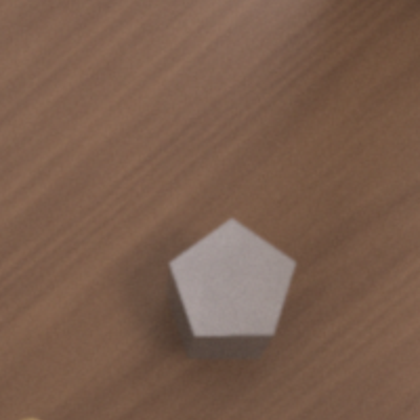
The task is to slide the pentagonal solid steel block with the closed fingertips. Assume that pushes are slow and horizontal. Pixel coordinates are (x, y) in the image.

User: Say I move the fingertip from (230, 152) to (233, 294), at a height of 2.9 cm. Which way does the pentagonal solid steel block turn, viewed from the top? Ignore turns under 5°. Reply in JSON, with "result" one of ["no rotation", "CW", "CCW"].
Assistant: {"result": "no rotation"}
